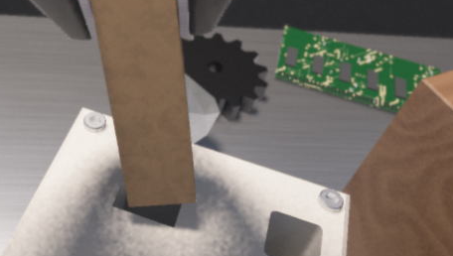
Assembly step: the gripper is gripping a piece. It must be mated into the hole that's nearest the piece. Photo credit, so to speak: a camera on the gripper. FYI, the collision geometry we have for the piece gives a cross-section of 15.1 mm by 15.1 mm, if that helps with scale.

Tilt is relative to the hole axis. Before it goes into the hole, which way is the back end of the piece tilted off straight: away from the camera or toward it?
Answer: The back end is tilted 13.4° away from the camera.
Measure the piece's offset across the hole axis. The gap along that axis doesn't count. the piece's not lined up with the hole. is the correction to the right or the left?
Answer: to the left
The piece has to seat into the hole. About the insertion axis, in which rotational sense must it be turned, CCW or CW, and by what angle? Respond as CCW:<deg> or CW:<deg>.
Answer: CW:15.6
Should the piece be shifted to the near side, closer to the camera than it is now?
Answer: No
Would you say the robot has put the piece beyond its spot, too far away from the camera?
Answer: No
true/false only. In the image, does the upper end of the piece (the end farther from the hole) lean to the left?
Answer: true
